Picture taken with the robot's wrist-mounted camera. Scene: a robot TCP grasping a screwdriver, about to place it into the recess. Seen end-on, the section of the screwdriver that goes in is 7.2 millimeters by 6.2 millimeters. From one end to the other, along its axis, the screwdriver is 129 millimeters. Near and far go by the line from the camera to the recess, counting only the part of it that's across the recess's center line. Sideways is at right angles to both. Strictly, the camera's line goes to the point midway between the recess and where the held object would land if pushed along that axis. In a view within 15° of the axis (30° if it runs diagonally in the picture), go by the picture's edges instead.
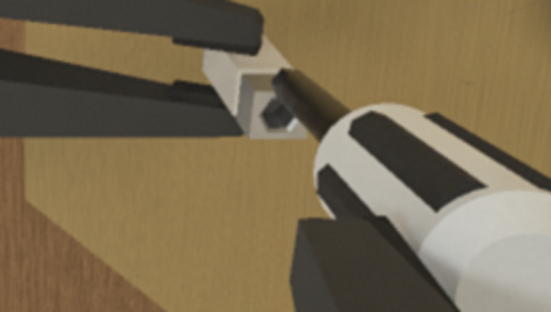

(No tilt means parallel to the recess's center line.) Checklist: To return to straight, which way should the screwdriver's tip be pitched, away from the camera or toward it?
The tip should be pitched 18° toward the camera.

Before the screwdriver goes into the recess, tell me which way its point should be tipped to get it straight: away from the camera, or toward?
Toward

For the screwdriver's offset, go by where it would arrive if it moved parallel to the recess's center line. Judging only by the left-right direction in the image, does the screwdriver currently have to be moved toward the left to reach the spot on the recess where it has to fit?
Yes

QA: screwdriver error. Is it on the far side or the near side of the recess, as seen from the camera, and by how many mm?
Near side, 5.5 mm

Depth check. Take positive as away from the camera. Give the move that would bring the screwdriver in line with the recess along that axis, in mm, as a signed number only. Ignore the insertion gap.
+5.5

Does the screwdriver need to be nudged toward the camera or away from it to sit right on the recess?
Away from it

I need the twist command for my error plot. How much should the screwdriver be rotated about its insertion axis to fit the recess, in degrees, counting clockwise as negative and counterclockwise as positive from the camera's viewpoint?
7°

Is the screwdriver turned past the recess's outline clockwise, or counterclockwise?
clockwise

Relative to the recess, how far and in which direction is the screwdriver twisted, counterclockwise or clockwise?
It's twisted 7° clockwise.
